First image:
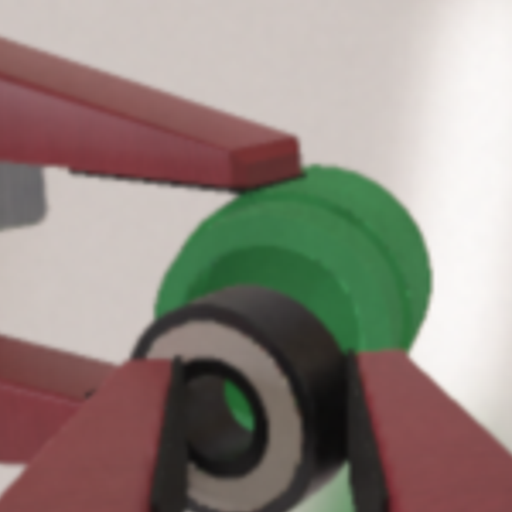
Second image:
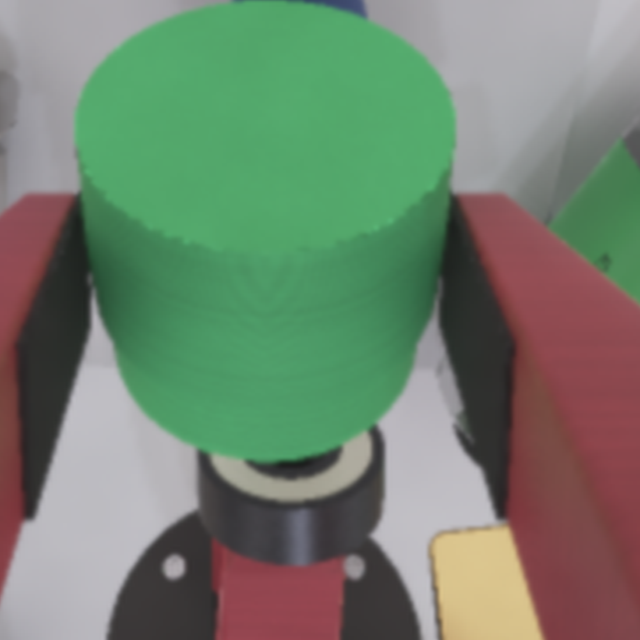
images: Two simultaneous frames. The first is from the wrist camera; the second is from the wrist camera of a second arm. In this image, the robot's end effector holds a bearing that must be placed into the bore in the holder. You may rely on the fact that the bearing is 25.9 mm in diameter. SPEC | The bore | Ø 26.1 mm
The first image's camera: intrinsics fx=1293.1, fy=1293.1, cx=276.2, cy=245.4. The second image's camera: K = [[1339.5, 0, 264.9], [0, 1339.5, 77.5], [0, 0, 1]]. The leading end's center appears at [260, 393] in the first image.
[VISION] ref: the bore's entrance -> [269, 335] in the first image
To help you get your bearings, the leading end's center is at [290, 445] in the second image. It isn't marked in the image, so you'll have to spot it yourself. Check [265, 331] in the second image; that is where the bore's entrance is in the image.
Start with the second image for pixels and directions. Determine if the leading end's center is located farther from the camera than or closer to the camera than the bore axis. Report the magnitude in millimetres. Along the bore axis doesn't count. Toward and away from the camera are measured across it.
Farther, 8 mm
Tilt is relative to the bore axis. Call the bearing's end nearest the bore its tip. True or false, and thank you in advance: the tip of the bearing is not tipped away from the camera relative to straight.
False
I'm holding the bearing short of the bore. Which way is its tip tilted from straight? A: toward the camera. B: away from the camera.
B
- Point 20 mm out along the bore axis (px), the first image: [229, 381]
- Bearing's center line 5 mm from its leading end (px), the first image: [236, 406]
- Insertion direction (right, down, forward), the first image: [0.25, -0.23, 0.94]
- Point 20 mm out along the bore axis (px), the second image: [265, 435]
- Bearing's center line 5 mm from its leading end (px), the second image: [290, 475]
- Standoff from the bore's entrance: 33 mm
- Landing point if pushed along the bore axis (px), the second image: [294, 281]
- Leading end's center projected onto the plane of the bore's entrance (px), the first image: [321, 314]
